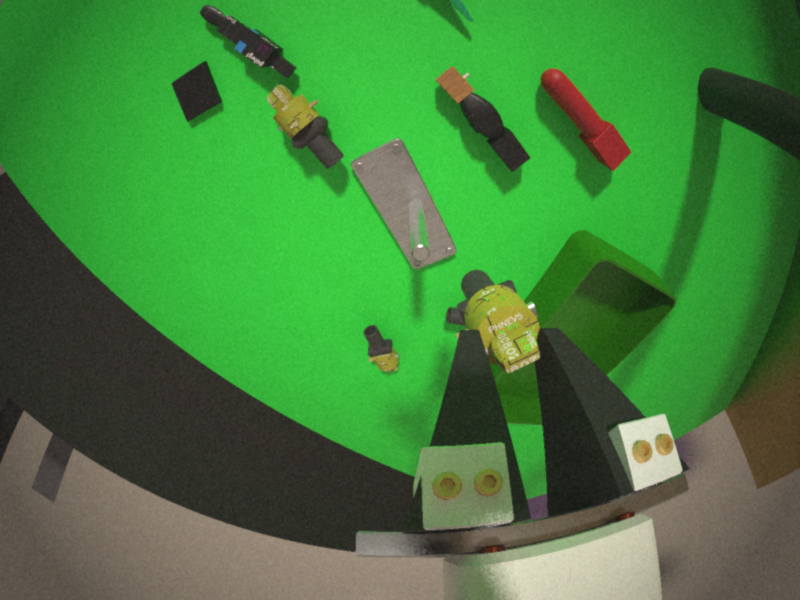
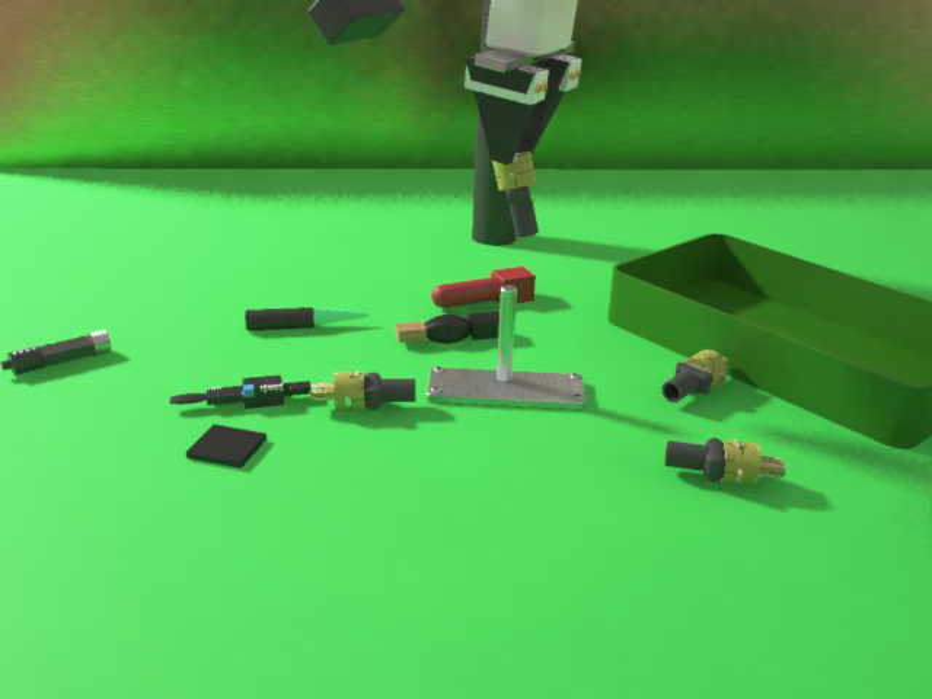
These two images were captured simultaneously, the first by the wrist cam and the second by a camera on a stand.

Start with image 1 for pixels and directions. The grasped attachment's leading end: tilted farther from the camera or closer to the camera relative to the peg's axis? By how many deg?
17 degrees farther

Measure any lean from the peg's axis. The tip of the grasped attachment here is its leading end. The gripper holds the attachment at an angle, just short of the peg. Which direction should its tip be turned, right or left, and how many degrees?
Right, 5 degrees

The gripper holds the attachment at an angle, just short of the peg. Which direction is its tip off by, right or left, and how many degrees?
Left, 5 degrees
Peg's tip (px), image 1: [420, 253]
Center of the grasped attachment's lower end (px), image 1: [475, 283]
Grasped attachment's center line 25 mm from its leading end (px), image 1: [489, 306]
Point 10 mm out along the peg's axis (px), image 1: [421, 264]
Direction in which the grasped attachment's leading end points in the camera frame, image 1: [-0.01, -0.41, 0.91]
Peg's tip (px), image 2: [509, 287]
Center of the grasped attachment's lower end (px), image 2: [527, 234]
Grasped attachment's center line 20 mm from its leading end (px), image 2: [521, 203]
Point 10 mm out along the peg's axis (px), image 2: [509, 272]
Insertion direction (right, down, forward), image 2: [-0.03, 0.90, 0.44]
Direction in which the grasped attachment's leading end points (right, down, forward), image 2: [0.22, 0.93, 0.29]
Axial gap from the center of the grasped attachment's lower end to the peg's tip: 27.1 mm
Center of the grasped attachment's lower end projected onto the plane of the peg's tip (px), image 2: [525, 275]
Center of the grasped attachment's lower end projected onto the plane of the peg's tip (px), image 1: [466, 252]

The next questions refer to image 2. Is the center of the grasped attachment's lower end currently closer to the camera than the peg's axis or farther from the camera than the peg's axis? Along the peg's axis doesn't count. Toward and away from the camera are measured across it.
Farther

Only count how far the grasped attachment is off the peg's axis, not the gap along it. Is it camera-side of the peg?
No.
